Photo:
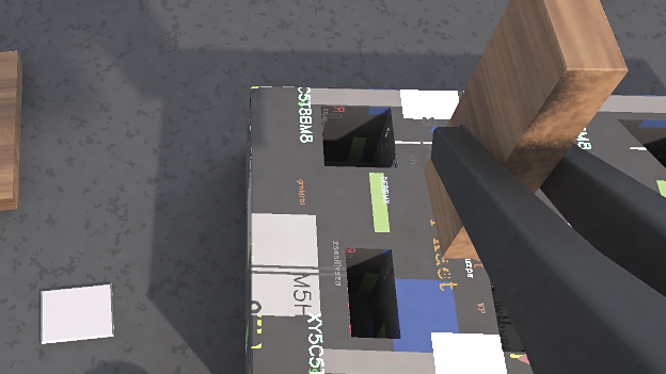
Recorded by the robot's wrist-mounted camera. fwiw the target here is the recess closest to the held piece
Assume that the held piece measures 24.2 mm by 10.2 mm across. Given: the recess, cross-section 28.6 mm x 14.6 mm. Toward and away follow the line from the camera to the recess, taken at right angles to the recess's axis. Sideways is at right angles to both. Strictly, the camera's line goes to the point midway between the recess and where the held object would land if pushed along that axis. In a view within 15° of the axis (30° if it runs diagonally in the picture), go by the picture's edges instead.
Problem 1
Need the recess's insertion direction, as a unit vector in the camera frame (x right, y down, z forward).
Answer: [0.02, 0.55, 0.84]

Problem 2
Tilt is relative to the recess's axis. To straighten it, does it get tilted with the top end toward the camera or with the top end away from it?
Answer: Top toward

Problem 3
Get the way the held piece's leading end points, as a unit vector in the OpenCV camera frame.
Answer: [-0.02, 0.57, 0.82]

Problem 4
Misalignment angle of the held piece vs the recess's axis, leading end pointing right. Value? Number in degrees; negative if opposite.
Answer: -1

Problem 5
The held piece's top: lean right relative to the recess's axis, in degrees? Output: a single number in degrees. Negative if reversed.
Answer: 1

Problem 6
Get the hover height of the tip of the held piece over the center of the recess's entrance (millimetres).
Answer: 57.4 mm

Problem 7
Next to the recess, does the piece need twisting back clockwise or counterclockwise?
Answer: clockwise

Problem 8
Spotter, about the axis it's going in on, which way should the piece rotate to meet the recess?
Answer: Clockwise

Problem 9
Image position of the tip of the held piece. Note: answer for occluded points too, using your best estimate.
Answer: (453,213)

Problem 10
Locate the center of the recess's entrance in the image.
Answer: (372,291)

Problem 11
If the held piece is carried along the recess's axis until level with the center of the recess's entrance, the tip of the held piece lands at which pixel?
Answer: (403,297)

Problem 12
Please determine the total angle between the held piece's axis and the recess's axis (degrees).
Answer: 3°
